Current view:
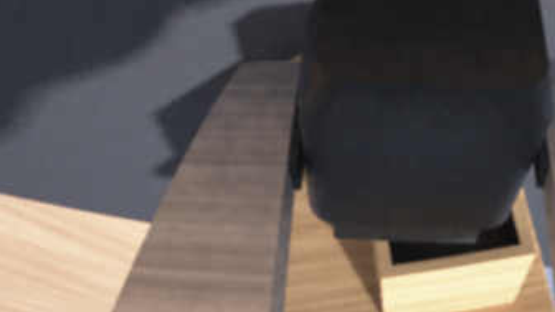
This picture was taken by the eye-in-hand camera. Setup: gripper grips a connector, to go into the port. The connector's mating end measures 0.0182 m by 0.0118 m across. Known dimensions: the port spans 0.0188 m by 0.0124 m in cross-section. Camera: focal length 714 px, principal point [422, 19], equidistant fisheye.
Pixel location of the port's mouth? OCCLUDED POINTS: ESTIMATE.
[449, 217]
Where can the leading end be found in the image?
[404, 201]
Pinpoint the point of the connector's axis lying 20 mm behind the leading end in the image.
[417, 123]
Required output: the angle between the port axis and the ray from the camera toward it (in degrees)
24
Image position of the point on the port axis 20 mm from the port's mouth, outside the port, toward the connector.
[459, 150]
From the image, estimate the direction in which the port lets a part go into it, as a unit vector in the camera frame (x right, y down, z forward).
[-0.03, 0.64, 0.77]
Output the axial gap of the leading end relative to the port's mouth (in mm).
9.1
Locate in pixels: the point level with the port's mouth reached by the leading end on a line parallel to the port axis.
[404, 227]
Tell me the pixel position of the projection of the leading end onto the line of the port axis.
[453, 190]
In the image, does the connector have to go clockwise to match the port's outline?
No.
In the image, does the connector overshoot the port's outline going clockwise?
Yes.
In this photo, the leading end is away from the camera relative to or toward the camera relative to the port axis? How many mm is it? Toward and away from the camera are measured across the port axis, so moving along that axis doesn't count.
2.3 mm toward
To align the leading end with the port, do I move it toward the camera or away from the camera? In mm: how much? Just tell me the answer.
2.3 mm away
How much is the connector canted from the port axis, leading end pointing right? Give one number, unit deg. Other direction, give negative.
-4
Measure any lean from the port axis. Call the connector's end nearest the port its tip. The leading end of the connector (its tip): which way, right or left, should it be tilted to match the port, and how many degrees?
Right, 4°
